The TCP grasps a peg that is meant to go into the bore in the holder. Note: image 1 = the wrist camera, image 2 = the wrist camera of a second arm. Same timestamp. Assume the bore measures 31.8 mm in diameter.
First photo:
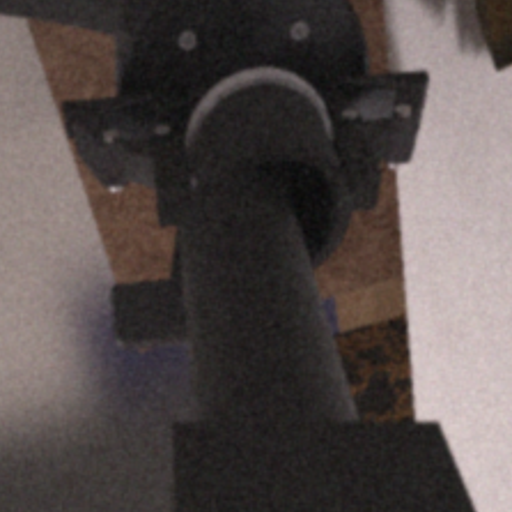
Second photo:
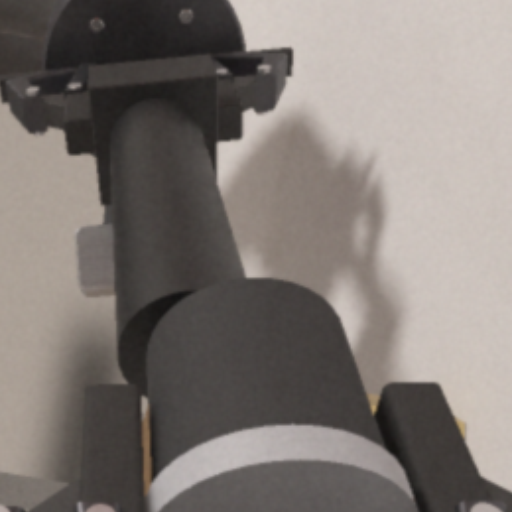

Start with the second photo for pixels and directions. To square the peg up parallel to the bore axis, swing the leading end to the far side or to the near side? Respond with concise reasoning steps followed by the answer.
Leading end at (190, 352)
50 mm back along its center line: (170, 232)
If it were straight, that would be at (176, 215)
The difference has a component of 14.9 px to the far side
At about 3.39 px/mm, that's 14.9 / 3.39 = 4.4 mm
Its back end leans asin(4.4 / 50) = 5° that way, so its leading end points to the near side
Answer: Far side

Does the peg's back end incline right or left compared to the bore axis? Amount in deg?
2° left

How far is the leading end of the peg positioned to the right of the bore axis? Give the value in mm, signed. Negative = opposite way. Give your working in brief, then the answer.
Leading end at (190, 352), bore at (244, 356)
Gap along the axis ≈ 1.5 mm
Pushed straight in, it lands at (191, 357)
Its miss has a component of 53.3 px left
Scale that way ≈ 5.15 px/mm
Offset = 53.3 / 5.15 = 10.3 mm
Answer: -10.3

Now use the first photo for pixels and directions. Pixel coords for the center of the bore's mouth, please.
(276, 219)

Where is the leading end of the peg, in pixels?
(236, 224)

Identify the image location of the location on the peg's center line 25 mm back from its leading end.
(245, 271)

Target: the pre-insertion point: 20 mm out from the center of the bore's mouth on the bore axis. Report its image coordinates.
(288, 263)

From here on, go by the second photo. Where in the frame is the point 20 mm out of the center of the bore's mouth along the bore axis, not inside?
(233, 292)

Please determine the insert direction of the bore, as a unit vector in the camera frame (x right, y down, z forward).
[-0.01, 0.68, -0.73]

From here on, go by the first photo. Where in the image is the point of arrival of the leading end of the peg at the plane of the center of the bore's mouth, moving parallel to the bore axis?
(236, 221)

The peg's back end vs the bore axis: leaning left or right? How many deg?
0°
